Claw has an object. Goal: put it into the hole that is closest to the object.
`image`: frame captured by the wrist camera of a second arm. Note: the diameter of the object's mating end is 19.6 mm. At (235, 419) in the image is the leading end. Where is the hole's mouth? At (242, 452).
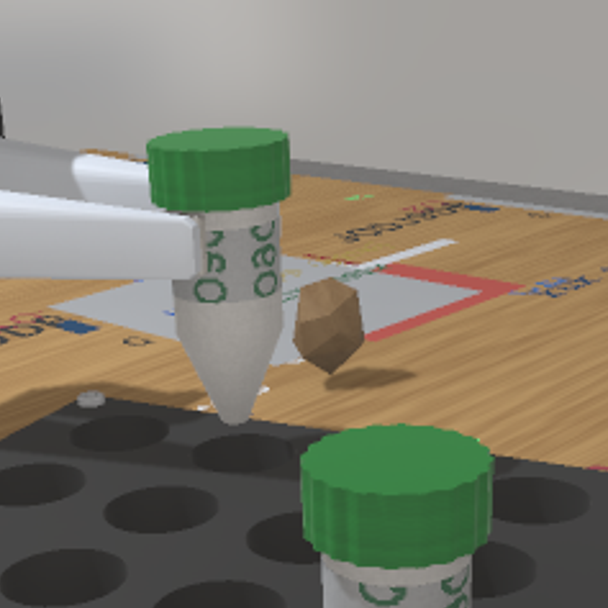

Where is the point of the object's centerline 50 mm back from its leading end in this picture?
(218, 144)

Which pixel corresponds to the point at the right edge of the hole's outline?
(296, 450)

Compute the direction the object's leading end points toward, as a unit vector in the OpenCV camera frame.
[0.05, 0.90, 0.43]

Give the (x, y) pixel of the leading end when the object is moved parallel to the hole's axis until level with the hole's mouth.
(237, 452)

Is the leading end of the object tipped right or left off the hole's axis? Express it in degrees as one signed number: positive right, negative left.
0

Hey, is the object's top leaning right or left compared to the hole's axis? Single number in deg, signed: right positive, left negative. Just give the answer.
0
